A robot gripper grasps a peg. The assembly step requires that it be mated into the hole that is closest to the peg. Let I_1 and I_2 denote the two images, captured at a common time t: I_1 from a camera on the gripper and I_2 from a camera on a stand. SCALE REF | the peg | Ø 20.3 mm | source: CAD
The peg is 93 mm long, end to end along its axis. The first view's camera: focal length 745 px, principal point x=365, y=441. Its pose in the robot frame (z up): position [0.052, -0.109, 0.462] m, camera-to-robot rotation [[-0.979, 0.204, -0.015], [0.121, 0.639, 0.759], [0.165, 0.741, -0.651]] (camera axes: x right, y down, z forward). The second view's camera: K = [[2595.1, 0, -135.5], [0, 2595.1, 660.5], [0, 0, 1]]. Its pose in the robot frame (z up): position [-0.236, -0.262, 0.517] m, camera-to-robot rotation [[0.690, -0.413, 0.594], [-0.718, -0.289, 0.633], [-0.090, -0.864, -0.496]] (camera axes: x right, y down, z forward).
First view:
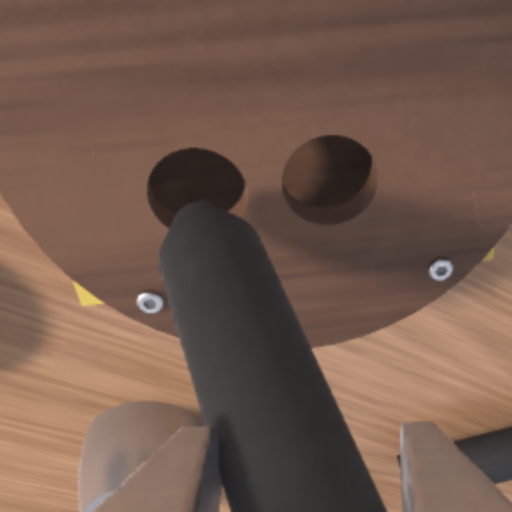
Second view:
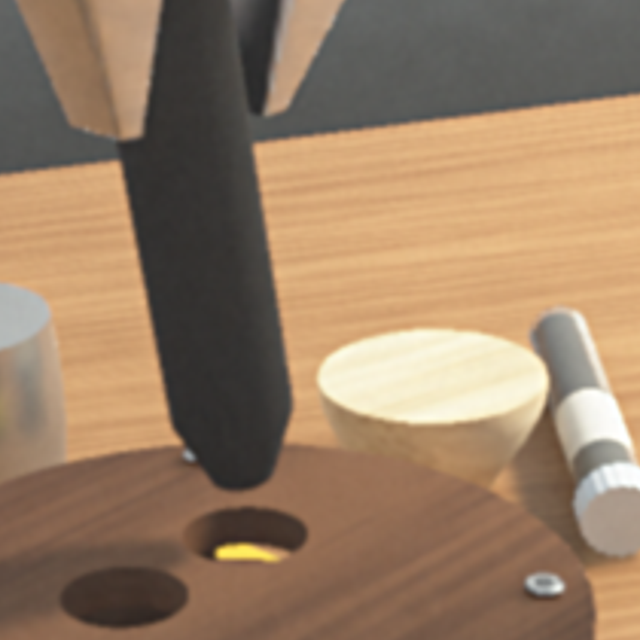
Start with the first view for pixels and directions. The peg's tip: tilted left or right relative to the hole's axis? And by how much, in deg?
10° left
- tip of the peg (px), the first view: x=199, y=226
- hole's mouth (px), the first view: x=198, y=195
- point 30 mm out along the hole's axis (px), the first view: x=201, y=280
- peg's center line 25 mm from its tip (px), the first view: x=227, y=299
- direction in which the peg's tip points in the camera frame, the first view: [-0.34, -0.71, 0.62]
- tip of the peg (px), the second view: x=242, y=473
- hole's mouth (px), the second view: x=244, y=534
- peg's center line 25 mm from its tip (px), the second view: x=219, y=343
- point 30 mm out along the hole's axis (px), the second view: x=241, y=369
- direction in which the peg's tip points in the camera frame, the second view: [0.23, 0.78, 0.58]
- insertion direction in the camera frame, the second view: [0.09, 0.86, 0.50]
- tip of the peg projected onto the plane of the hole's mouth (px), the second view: x=243, y=534
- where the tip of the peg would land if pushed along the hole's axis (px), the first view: x=198, y=196
